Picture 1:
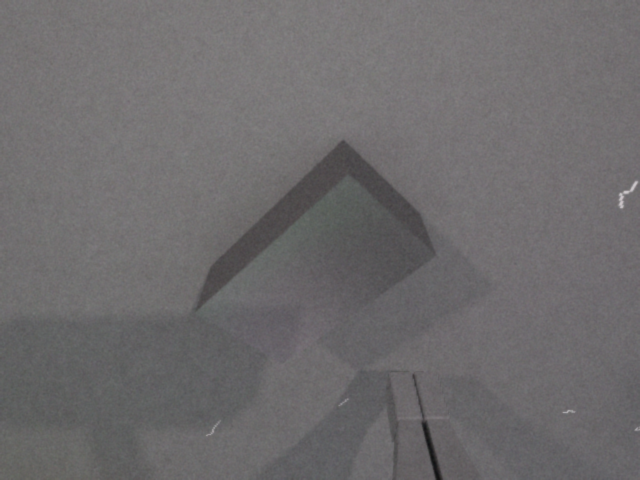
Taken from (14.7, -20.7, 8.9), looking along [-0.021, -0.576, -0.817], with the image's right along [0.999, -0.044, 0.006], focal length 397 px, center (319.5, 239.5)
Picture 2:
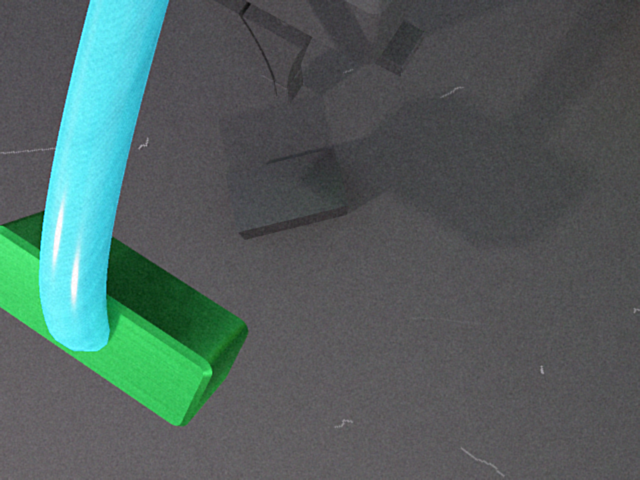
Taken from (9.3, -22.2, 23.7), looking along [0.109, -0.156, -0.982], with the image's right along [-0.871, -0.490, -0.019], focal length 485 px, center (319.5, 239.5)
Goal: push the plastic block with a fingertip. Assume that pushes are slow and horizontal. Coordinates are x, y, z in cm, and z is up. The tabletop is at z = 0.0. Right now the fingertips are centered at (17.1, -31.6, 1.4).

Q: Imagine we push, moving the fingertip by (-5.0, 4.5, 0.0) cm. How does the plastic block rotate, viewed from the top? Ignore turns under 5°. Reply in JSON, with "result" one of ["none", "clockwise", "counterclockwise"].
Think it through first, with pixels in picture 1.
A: The push goes from (410, 384) to (223, 281).
In picture 1, it goes mostly left.
The center of mass is at (310, 261). Projected to the push's height, it's at (309, 272).
The push's line passes below the center of mass.
Pushing left, below the center of mass, turns it clockwise.
Answer: {"result": "clockwise"}
